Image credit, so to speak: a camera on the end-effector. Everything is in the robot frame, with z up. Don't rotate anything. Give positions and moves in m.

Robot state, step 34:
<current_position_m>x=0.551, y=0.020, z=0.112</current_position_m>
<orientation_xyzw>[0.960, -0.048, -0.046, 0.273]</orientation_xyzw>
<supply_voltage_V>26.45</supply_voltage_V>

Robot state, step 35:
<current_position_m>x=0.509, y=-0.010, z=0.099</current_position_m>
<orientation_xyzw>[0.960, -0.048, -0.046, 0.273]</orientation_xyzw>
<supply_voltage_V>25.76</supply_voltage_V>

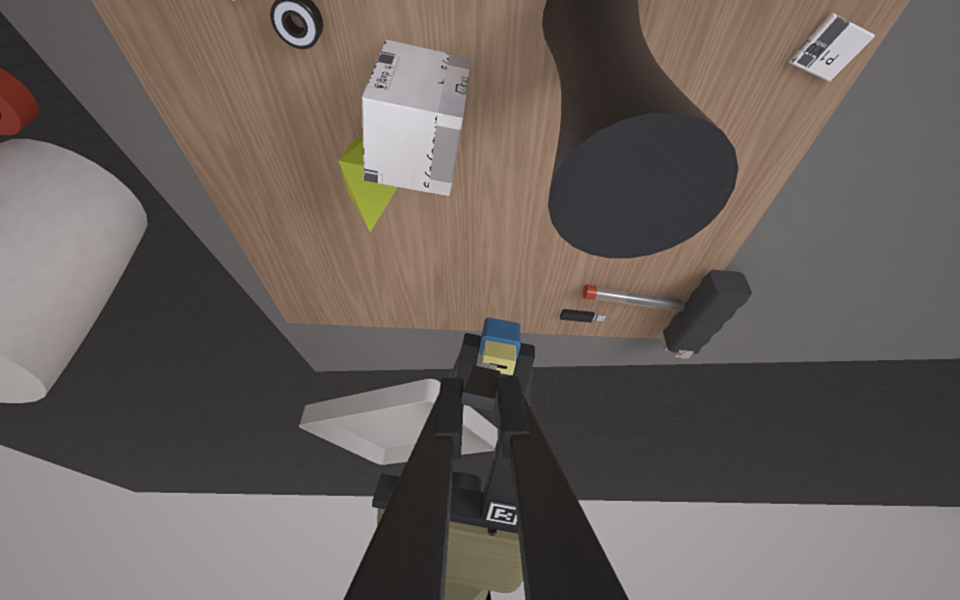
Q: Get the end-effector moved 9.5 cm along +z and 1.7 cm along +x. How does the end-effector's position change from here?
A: x=0.017, y=0.000, z=0.095
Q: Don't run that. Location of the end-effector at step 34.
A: x=0.551, y=0.020, z=0.112
